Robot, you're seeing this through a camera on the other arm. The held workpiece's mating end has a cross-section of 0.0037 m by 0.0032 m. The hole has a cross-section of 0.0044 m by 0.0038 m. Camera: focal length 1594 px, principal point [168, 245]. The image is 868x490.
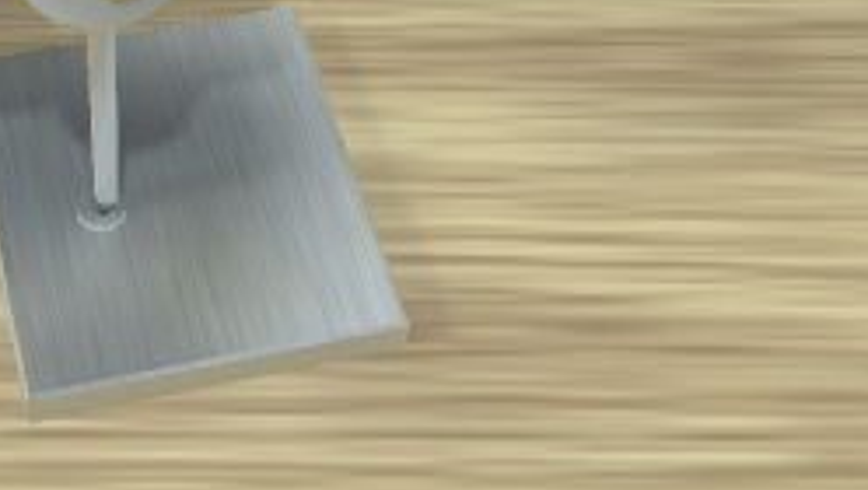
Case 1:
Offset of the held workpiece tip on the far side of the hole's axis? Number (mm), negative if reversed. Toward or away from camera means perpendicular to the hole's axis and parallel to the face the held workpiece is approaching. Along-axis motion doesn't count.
0.8

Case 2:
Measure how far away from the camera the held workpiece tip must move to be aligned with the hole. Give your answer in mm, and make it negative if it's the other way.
-0.8

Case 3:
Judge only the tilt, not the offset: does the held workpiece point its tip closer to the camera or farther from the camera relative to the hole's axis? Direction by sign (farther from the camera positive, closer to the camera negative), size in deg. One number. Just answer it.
0

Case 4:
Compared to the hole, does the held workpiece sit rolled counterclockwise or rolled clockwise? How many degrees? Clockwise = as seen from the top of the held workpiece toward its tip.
Can't tell exactly from this view: probably between 19° clockwise and 22° counterclockwise. I'd look again from closer, or from another side.
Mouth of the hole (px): [101, 205]
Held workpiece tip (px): [106, 196]
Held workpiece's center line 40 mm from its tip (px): [100, 23]
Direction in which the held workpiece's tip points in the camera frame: [-0.01, 0.54, 0.84]
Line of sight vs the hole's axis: 34°
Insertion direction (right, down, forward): [-0.01, 0.54, 0.84]
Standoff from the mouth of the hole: 1.1 mm
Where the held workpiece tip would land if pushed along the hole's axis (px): [106, 200]
